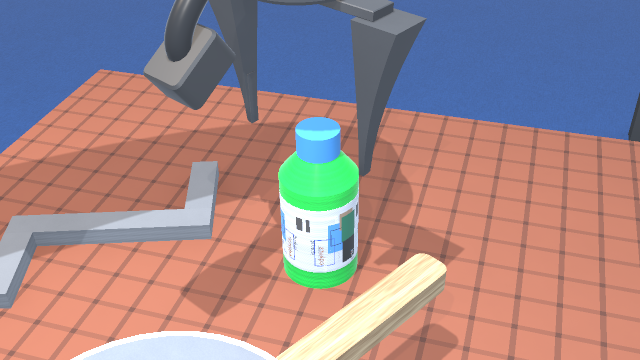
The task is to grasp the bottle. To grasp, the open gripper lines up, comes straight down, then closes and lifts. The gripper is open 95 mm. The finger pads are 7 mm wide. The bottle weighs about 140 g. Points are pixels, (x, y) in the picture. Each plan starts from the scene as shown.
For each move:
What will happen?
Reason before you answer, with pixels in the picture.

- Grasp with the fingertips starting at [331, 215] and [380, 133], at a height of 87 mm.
Way in: clear.
Between the pads: nothing. They close 4 mm to the side of it.
Answer: The fingers miss it, and close on air.

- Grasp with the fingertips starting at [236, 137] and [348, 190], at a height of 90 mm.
Way in: clear.
The fingers overlap it by 22 mm from their tips.
They meet a corner or a slope.
That's too steep for friction to hold.
Answer: It slips out of the fingers as they lift.
